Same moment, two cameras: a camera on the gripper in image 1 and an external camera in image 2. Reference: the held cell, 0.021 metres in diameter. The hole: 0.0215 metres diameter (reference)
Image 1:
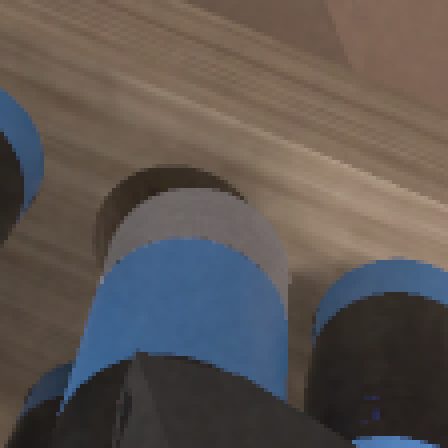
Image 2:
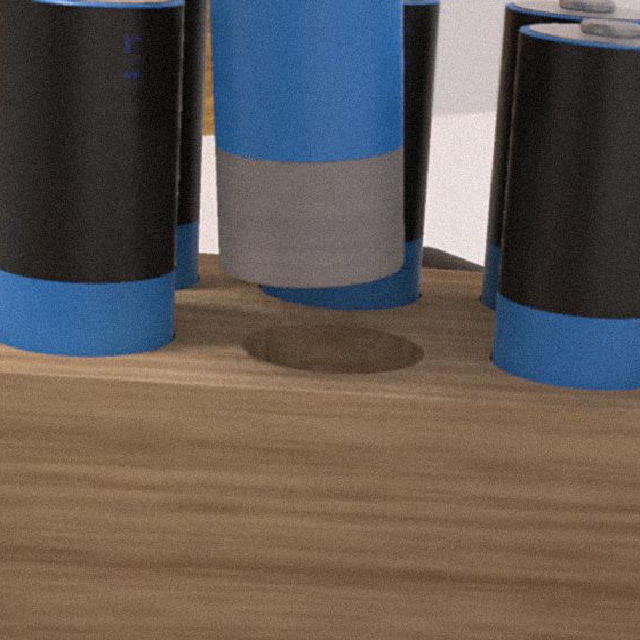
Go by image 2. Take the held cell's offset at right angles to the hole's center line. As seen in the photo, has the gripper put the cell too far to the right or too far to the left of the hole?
It has put it too far to the left.
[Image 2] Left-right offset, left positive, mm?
3.1 mm
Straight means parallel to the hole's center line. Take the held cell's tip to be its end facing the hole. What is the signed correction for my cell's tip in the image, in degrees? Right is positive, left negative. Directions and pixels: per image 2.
-4°
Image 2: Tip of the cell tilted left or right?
Right
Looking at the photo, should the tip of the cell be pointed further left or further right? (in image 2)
It should be pointed further left.
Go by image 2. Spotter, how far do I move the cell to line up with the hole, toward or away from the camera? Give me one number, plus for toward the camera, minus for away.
-3.4 mm
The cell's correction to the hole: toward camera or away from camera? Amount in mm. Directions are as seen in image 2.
Away from camera, 3.4 mm.
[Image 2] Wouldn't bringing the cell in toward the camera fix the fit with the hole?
No
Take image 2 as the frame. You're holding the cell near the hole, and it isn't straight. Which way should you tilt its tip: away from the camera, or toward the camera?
toward
